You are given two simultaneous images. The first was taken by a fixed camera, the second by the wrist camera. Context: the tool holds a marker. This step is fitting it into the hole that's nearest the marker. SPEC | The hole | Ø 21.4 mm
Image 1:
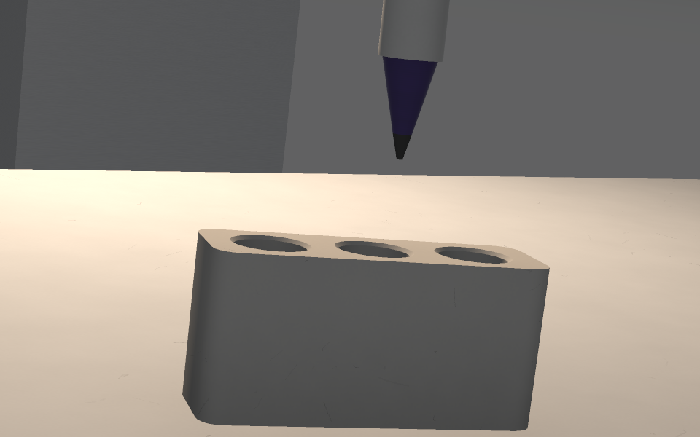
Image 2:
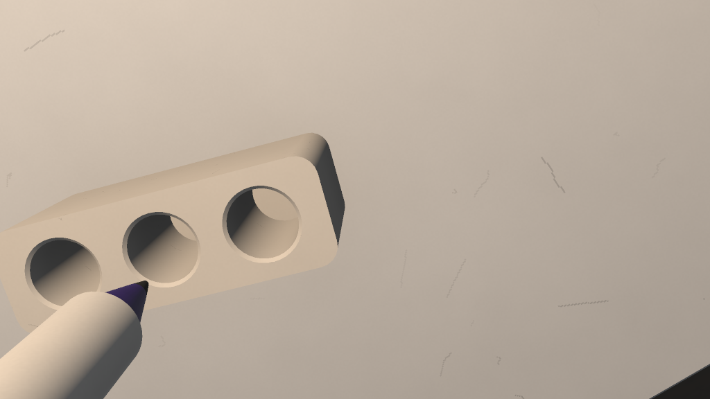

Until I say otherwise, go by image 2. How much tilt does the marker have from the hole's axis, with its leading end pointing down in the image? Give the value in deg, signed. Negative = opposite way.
0
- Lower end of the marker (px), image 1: (399, 158)
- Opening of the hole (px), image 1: (374, 249)
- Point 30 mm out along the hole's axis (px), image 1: (386, 148)
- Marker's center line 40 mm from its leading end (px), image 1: (414, 20)
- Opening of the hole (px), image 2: (161, 250)
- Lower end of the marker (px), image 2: (145, 283)
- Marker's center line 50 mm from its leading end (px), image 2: (54, 379)
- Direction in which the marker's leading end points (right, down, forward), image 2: [0.04, -0.24, 0.97]
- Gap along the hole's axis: 27 mm
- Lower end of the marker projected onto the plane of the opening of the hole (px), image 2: (175, 251)
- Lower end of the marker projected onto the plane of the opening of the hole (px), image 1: (388, 250)
